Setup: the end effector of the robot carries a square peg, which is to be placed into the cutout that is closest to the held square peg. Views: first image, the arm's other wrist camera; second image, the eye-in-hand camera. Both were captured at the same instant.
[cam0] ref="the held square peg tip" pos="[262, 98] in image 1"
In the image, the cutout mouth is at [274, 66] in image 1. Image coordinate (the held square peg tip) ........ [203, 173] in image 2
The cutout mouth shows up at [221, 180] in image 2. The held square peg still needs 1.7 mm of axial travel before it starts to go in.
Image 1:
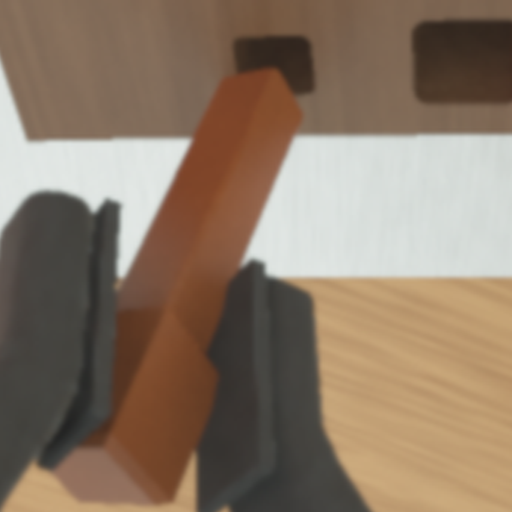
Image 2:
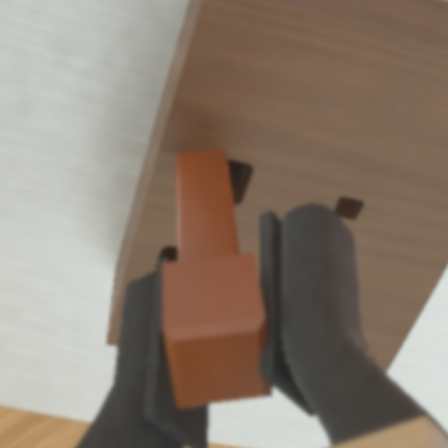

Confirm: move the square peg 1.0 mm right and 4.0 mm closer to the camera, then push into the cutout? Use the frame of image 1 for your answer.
No. Swing the square peg's rear end 11.7° right and 2.7° closer to the camera, pivoting on its leading end. Twist it 21.0° clockwise, as seen from its rear end. Then make that move, and guide it straight in.
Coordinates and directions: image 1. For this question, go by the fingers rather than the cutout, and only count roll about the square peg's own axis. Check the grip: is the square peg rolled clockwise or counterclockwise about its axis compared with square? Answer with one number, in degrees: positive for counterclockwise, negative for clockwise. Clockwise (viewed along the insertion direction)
-27.4
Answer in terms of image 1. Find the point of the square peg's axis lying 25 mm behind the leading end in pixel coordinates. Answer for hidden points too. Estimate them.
[192, 252]
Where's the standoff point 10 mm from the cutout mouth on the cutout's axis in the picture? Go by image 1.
[266, 123]
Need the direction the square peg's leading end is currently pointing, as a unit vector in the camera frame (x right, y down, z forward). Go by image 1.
[0.32, -0.73, 0.61]
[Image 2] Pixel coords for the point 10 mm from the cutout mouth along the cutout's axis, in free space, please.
[221, 217]
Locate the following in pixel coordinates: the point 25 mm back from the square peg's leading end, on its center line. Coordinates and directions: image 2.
[209, 247]
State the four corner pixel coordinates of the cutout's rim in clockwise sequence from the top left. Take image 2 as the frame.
[202, 152], [256, 164], [240, 207], [188, 195]
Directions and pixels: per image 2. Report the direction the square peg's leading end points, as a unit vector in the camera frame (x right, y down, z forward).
[-0.11, -0.48, 0.87]
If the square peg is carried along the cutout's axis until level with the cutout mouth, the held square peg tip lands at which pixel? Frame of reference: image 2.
[203, 167]
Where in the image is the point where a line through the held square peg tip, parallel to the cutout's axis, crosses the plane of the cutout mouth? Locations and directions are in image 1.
[263, 89]
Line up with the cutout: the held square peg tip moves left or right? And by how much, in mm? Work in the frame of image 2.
3.1 mm right
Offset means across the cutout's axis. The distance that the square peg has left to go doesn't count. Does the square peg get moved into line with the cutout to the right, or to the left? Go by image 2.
right
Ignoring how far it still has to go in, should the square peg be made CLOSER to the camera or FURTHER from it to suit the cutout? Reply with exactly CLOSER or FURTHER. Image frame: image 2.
FURTHER
